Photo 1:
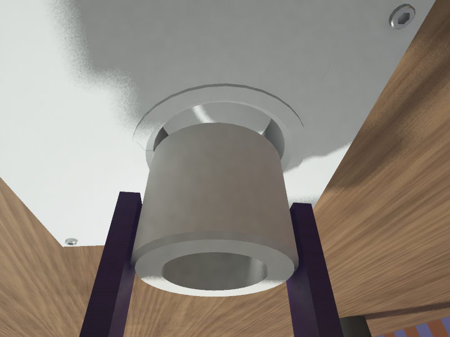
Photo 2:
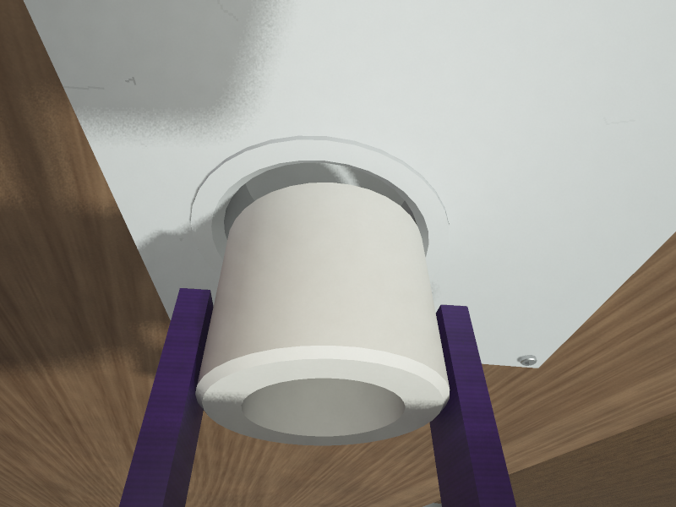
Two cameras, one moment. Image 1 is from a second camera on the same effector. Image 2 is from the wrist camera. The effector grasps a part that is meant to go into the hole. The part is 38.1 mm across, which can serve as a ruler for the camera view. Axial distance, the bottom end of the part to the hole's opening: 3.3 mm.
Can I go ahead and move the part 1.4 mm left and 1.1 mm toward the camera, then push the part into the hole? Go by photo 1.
No. That move goes the wrong way. Tilt the part's tail end 3° right, pivoting on its leading end. Shift the part 1.4 mm right and 1.1 mm toward the camera. Then slide it straight in.
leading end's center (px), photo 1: (216, 171)
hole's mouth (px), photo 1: (220, 160)
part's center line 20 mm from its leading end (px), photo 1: (215, 232)
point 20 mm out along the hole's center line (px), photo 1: (224, 218)
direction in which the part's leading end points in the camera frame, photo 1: [-0.01, -0.77, 0.63]
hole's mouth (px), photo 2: (319, 247)
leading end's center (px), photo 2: (325, 256)
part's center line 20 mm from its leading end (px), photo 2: (324, 348)
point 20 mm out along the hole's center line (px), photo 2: (311, 333)
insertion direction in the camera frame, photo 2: [0.05, -0.77, 0.64]
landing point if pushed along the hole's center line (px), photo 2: (326, 244)
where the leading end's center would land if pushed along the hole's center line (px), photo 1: (215, 163)
